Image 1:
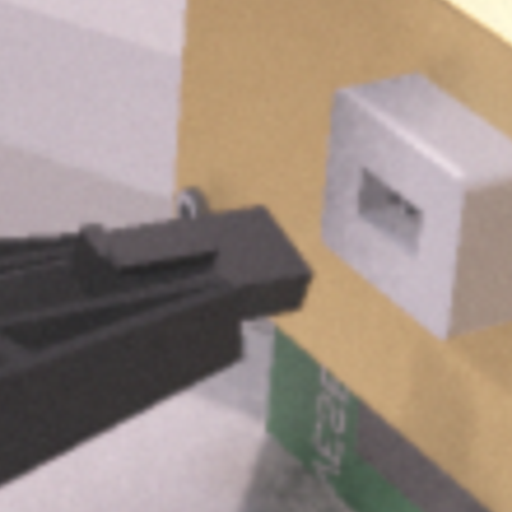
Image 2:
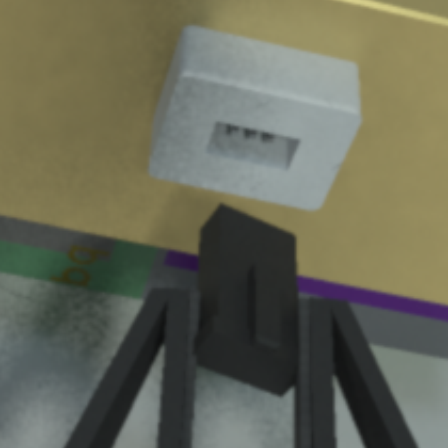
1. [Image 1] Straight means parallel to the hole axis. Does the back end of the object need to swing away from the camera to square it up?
Yes
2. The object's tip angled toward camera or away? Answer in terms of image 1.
away
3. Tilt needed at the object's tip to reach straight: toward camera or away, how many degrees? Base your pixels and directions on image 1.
Toward, 2°
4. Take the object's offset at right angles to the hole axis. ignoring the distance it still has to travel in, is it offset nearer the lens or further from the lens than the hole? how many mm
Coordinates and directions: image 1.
further from the lens, 0.9 mm
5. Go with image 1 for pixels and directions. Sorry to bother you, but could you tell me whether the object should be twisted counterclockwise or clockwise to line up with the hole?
Counterclockwise
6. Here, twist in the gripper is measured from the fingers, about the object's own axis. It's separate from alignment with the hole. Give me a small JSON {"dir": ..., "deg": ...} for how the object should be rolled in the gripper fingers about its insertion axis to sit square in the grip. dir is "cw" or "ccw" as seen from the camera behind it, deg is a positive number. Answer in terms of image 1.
{"dir": "ccw", "deg": 26}
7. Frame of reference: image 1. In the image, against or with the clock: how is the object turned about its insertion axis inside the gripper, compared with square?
with the clock
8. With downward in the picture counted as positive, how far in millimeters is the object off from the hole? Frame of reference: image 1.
+1.6 mm
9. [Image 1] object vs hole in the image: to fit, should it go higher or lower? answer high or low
high
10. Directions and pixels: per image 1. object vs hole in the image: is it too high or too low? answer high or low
low
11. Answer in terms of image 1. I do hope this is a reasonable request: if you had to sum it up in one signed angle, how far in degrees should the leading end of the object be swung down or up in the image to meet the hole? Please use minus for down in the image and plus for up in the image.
+3°
